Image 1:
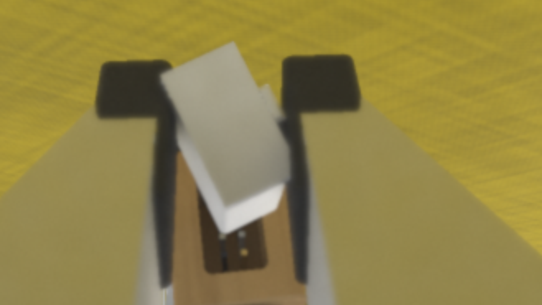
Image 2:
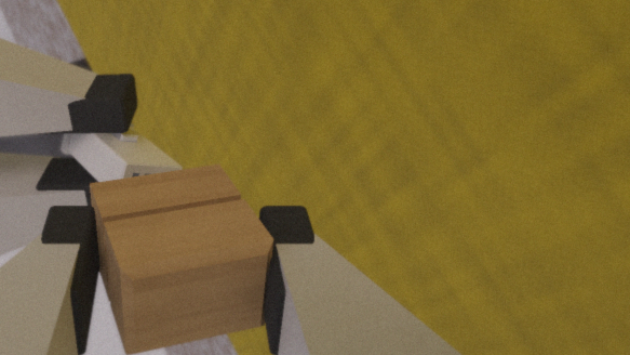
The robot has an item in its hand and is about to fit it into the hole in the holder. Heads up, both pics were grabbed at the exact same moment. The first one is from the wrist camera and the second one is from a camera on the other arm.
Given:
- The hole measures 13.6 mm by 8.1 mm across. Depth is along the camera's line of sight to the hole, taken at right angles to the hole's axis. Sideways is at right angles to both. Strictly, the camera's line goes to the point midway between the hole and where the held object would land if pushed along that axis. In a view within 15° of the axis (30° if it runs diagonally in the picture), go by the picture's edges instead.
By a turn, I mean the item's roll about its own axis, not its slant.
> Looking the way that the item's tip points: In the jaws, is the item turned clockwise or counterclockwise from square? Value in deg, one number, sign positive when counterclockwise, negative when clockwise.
+24.4

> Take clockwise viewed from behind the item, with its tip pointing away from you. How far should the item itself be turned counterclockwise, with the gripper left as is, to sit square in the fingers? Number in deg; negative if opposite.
-24.4
